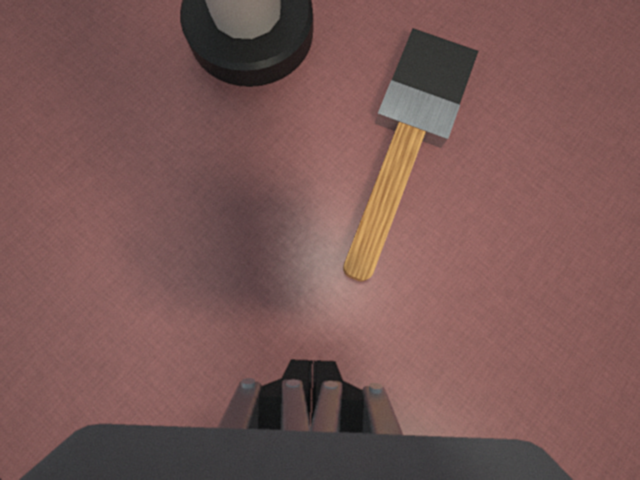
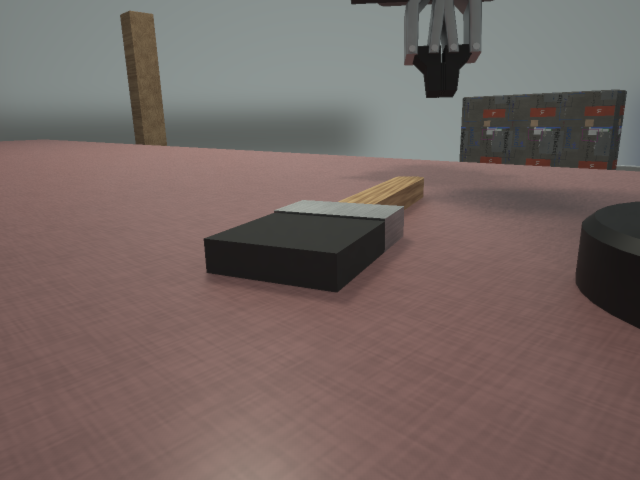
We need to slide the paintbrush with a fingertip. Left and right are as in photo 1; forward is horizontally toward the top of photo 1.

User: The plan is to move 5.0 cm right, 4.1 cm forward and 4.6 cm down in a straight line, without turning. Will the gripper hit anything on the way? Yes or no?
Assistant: No
